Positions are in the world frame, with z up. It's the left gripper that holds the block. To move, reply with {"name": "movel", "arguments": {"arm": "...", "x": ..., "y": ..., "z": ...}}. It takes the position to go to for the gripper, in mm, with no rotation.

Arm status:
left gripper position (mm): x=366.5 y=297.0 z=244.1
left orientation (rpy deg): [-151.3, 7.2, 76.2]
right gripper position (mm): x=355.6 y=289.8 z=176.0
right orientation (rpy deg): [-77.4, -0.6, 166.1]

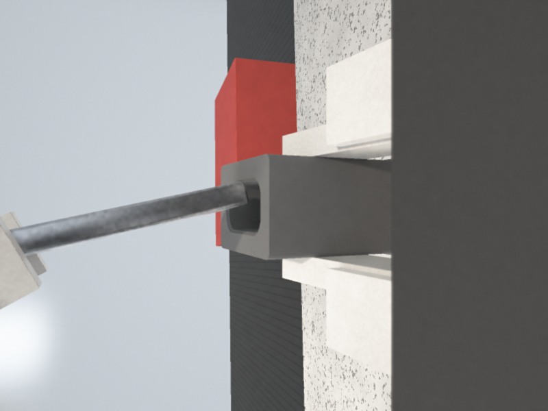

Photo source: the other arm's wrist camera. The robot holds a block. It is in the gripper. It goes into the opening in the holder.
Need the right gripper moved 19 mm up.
{"name": "movel", "arguments": {"arm": "right", "x": 355.6, "y": 289.8, "z": 195.0}}
